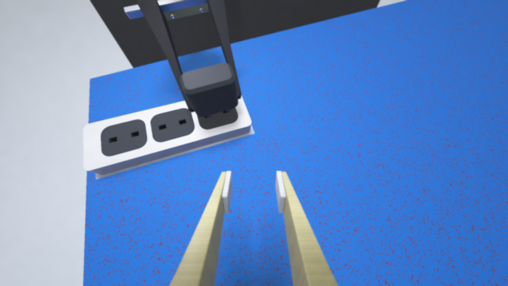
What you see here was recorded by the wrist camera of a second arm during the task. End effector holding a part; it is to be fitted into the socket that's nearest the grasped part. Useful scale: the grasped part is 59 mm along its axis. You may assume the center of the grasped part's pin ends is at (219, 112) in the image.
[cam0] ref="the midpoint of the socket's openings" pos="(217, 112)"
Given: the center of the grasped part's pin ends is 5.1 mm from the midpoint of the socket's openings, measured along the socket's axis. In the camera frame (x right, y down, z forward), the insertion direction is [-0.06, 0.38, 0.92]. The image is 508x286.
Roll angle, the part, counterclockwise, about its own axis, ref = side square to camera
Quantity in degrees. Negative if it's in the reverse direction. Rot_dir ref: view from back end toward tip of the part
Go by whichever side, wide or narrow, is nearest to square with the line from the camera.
0

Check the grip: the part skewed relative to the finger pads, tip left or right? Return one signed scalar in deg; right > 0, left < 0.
0

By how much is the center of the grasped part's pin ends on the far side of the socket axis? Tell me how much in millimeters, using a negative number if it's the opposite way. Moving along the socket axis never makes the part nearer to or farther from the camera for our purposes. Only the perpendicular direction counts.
-3

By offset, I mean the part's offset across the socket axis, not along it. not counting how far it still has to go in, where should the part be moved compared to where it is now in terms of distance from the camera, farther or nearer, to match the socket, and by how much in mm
farther, 3 mm

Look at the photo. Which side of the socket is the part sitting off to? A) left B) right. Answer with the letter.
B

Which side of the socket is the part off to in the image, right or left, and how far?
Right, 2 mm

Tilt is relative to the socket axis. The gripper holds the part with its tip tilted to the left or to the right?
The tip is tilted to the right.

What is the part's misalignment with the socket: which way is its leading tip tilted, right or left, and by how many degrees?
Right, 3 degrees

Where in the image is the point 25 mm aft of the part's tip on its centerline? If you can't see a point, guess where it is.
(214, 99)

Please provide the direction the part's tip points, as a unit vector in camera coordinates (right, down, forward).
[-0.01, 0.37, 0.93]

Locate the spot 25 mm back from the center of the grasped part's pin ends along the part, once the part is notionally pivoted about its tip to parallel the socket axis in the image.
(216, 99)

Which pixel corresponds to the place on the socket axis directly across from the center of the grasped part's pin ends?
(216, 110)

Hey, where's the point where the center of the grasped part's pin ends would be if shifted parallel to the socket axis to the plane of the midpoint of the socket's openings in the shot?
(219, 114)
